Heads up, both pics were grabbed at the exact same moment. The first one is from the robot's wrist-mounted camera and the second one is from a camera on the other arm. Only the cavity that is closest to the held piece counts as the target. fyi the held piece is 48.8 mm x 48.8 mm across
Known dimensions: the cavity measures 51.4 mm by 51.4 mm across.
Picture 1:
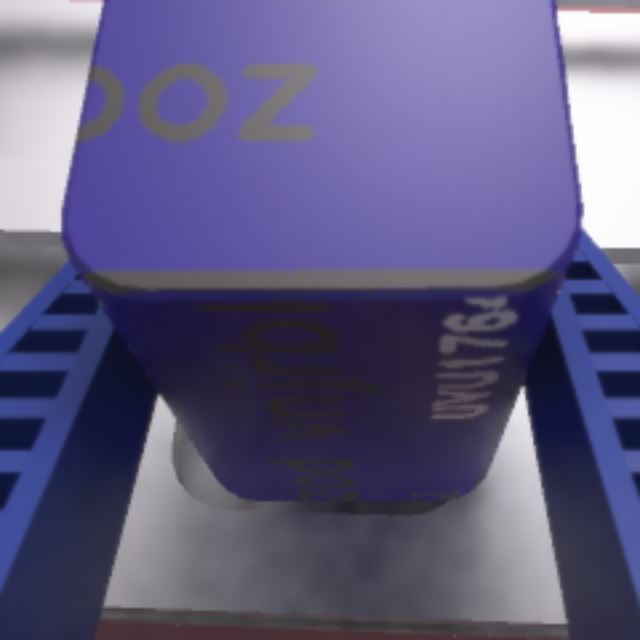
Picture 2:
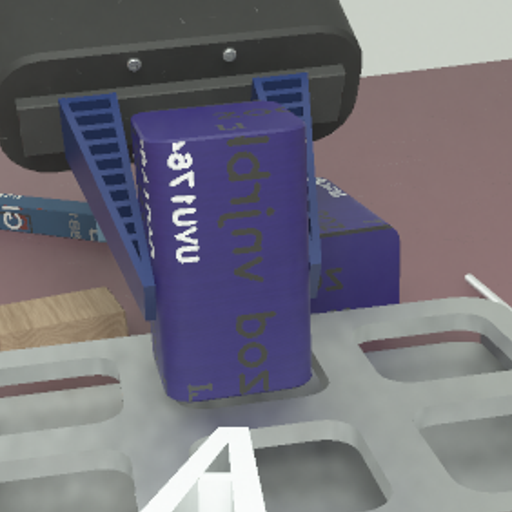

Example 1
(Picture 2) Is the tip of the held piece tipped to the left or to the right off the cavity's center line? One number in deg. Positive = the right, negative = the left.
0

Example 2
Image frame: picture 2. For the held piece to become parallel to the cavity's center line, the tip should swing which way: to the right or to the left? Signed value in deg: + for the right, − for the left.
0

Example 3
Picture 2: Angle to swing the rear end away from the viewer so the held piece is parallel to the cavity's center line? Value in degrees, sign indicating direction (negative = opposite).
0

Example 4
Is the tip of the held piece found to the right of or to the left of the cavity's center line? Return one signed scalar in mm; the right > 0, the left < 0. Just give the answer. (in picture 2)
-5

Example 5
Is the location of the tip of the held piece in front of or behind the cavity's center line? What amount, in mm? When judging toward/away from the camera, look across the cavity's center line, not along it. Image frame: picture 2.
in front, 1 mm

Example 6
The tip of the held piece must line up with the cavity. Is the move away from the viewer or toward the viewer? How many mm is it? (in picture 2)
away, 1 mm

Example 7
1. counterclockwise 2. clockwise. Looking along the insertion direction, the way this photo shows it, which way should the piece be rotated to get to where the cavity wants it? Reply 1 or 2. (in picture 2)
2

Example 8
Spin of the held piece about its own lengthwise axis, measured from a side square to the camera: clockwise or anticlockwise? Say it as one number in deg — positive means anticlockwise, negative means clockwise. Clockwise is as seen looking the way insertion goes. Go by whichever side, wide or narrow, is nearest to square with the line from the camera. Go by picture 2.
10

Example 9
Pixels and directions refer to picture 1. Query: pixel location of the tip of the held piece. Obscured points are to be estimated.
(352, 361)

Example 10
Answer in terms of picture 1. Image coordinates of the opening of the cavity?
(325, 365)

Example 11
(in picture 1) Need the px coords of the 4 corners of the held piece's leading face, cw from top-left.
(231, 244), (476, 243), (492, 496), (208, 497)

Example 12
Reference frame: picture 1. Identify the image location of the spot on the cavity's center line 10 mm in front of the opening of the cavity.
(322, 345)

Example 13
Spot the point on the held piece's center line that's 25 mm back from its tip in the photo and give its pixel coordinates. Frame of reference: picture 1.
(346, 305)

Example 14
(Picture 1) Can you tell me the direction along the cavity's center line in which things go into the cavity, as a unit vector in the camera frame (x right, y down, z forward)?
[0.01, 0.51, 0.86]

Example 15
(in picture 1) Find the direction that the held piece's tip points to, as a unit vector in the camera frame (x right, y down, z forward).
[0.01, 0.51, 0.86]

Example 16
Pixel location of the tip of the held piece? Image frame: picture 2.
(229, 365)

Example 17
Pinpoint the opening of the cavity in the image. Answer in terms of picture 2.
(244, 369)

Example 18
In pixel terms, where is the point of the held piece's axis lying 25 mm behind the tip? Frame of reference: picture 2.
(225, 297)

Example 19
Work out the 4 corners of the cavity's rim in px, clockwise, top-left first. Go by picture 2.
(162, 348), (301, 332), (336, 392), (178, 412)

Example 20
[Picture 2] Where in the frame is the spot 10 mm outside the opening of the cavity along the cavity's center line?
(242, 342)

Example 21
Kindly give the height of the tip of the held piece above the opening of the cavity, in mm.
2 mm

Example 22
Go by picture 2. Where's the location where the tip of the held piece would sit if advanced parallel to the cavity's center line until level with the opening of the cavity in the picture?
(230, 371)

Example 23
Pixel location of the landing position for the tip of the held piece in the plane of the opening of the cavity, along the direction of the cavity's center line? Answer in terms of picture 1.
(352, 365)

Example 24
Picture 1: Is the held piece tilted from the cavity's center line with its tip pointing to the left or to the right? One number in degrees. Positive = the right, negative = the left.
0
